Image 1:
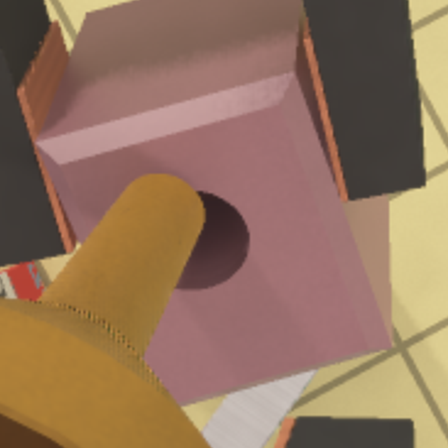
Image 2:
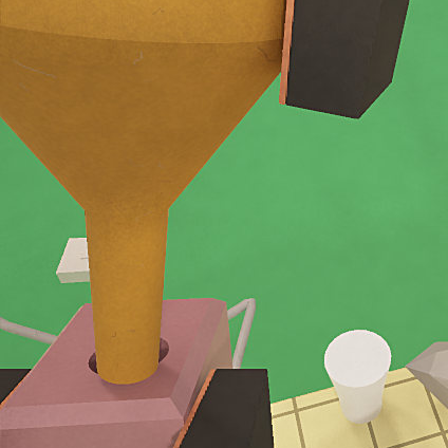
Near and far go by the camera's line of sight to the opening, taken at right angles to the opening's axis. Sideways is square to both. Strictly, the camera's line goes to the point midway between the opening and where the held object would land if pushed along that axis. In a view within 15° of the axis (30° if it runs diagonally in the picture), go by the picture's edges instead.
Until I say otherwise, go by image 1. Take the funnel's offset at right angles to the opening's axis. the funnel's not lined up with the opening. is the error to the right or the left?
to the left
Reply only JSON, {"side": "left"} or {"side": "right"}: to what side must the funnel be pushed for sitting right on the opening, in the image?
{"side": "right"}
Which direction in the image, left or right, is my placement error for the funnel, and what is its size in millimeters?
Left, 3.9 mm
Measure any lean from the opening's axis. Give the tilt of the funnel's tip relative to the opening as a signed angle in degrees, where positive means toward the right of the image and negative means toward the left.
+9.9°
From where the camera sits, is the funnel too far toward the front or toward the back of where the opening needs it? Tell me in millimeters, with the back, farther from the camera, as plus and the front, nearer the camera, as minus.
-4.0 mm
